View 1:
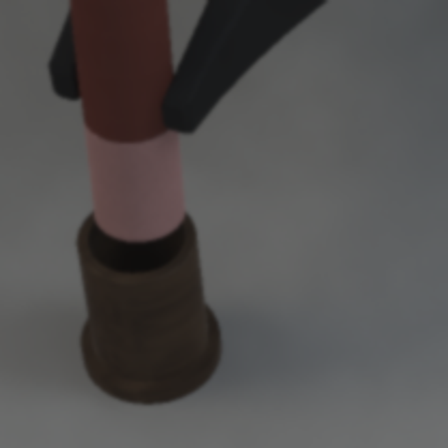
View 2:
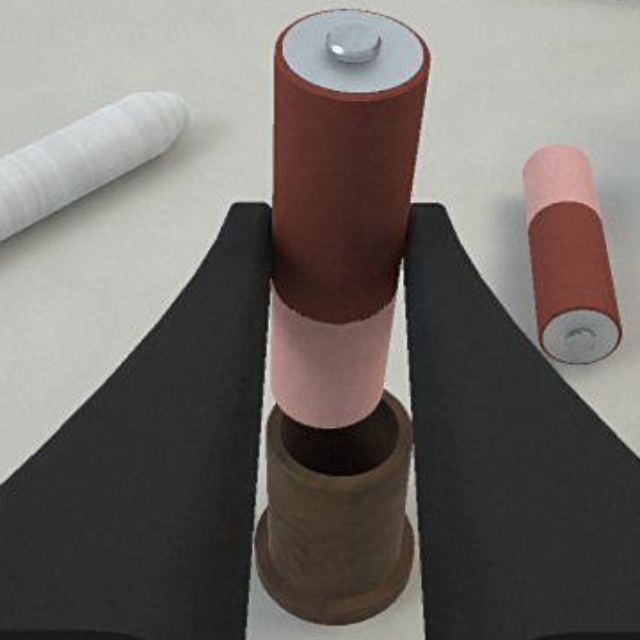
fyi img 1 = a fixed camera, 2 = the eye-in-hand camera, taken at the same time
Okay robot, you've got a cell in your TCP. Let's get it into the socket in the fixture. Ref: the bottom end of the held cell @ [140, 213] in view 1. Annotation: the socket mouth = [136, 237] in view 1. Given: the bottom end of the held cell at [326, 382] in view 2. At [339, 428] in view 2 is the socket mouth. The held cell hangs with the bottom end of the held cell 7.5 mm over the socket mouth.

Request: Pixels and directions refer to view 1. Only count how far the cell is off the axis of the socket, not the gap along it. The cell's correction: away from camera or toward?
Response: Away from the camera.
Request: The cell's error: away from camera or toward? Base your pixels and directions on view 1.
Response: Toward the camera.
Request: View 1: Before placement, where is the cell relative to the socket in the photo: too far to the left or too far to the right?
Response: It's too far to the right.
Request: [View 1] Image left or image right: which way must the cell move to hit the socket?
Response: Image left
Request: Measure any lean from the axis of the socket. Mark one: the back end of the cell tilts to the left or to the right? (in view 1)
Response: right
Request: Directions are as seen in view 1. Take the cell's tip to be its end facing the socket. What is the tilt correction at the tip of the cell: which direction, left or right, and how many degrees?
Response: Right, 2°
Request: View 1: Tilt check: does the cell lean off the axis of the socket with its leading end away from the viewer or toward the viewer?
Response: Toward
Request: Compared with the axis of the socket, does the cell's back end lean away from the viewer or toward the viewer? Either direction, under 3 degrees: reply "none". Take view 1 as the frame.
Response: Away
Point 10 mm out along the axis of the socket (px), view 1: [130, 194]
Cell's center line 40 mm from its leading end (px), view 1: [119, 7]
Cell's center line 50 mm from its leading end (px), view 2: [353, 49]
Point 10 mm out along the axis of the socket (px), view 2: [342, 375]
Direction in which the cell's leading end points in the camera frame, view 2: [-0.06, 0.69, 0.72]
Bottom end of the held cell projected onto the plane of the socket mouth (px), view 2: [325, 421]
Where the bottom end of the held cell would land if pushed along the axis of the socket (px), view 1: [144, 244]
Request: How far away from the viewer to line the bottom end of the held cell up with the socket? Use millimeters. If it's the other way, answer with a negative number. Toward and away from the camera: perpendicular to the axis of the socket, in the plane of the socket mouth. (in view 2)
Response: -1.0
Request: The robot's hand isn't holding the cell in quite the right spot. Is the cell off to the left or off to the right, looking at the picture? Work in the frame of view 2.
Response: It's off to the left.
